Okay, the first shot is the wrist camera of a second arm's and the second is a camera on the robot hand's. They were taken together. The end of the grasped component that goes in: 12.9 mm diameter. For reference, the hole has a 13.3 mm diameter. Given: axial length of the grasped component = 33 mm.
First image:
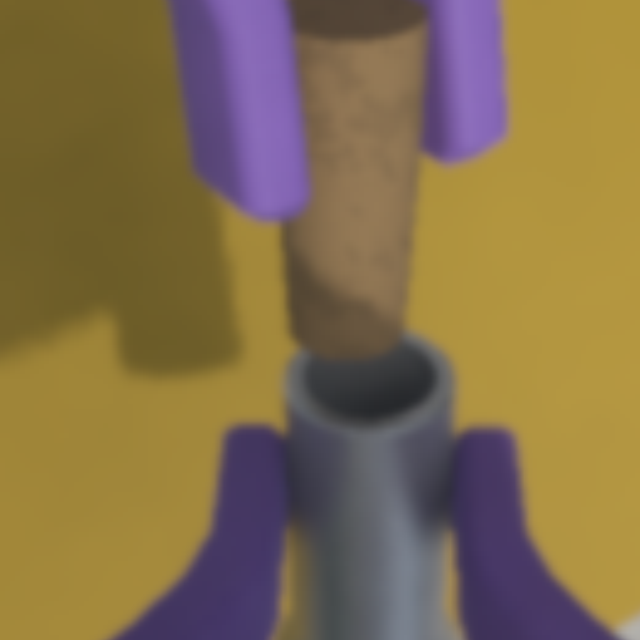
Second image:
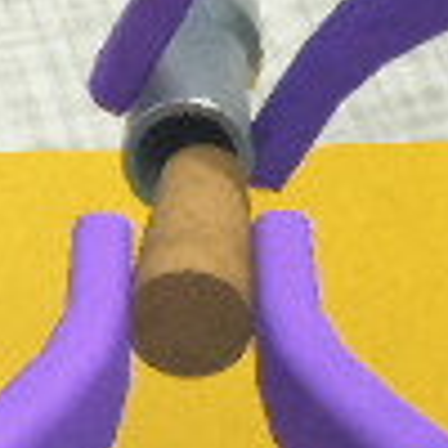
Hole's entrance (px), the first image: [370, 375]
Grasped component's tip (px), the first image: [346, 326]
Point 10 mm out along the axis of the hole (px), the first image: [370, 293]
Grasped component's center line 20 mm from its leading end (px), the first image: [348, 139]
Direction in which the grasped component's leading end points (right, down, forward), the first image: [-0.02, 0.86, 0.51]
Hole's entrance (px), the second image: [186, 161]
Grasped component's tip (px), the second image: [203, 185]
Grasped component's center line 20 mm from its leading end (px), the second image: [194, 266]
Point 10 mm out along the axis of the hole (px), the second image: [184, 193]
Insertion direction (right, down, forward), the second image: [0.03, -0.32, 0.95]
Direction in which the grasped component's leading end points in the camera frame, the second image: [0.07, -0.37, 0.93]
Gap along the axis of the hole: 6.5 mm
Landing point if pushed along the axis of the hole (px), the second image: [204, 165]
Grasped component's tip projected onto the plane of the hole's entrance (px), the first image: [346, 379]
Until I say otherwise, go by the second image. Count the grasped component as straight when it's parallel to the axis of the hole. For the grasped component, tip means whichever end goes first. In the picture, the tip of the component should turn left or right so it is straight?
left
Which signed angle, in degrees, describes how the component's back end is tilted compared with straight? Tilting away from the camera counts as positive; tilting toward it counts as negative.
+3°
